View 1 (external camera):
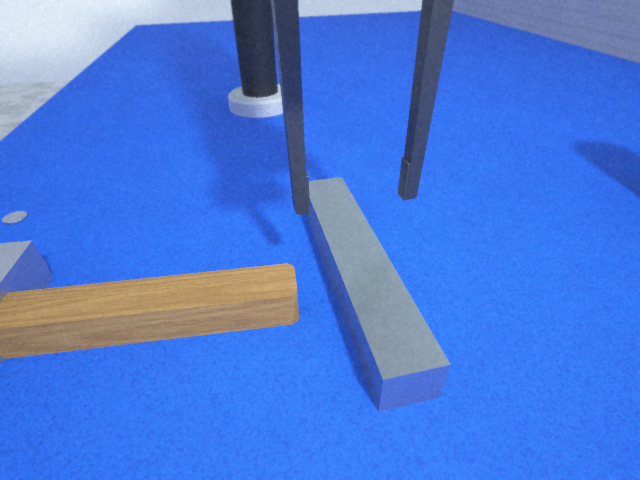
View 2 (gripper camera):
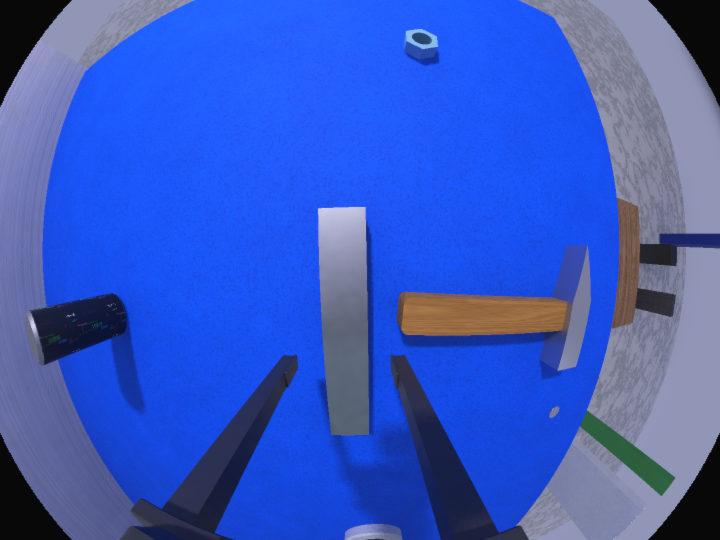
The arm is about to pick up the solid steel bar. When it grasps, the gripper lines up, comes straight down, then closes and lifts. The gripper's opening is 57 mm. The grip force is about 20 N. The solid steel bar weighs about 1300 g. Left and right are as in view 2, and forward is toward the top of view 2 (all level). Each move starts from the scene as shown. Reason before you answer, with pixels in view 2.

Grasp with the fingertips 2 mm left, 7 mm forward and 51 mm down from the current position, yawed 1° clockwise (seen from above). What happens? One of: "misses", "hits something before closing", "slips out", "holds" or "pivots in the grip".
Open fingertips: [309, 326] and [380, 327]
Their height above the table: 7 mm
Way in: clear.
The fingers overlap it by 20 mm from their tips.
Width at the pads: 32 mm
Once gripped, the pads press on it head-on.
Weight: about 1300 g
Center of mass: [346, 332], 2 mm horizontally from the middle of where it's gripped
The pads can hold that.
Answer: holds

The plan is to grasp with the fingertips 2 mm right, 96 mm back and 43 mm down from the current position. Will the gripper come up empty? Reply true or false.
Open fingertips: [320, 431] and [381, 431]
Their height above the table: 15 mm
Way in: clear.
Between the pads: nothing. They close 2 mm to the side of it.
Answer: true

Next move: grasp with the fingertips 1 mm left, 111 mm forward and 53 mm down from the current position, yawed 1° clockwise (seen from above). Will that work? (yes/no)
Open fingertips: [309, 196] and [381, 195]
Their height above the table: 5 mm
Way in: clear.
Between the pads: nothing. They close 8 mm to the side of it.
Answer: no

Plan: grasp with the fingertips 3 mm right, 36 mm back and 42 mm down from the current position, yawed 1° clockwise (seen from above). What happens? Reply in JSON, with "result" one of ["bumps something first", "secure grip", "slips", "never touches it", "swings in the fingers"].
Open fingertips: [316, 378] and [386, 379]
Their height above the table: 16 mm
Way in: clear.
The fingers overlap it by 11 mm from their tips.
Width at the pads: 32 mm
Once gripped, the pads press on it head-on.
Weight: about 1300 g
Center of mass: [346, 332], 40 mm horizontally from the middle of where it's gripped
That's more twist than the pads can resist.
Answer: {"result": "swings in the fingers"}
